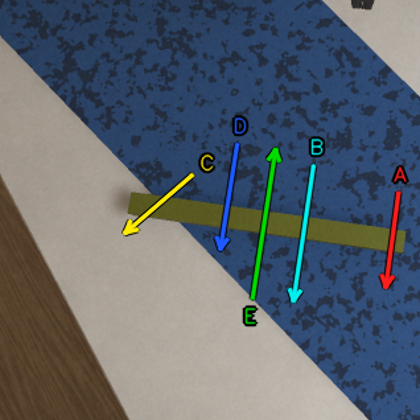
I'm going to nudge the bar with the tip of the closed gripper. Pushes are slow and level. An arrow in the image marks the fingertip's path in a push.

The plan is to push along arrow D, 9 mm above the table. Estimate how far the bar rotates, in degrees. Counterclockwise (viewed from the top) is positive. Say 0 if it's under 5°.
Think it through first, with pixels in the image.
The push goes from (237, 144) to (220, 248).
In the image, it goes mostly down.
The center of mass is at (267, 223).
The push's line passes left of the center of mass.
Pushing down, left of the center of mass, turns it counterclockwise.
Answer: 23
